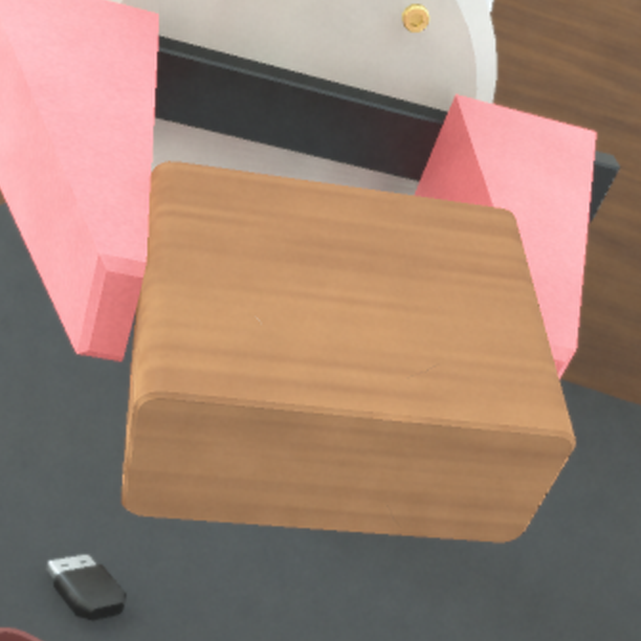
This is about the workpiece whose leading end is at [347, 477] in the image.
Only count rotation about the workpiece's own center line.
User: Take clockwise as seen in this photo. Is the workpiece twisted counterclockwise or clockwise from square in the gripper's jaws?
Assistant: counterclockwise

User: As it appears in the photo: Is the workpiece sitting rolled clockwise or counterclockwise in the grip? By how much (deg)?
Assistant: counterclockwise, 6.0 deg
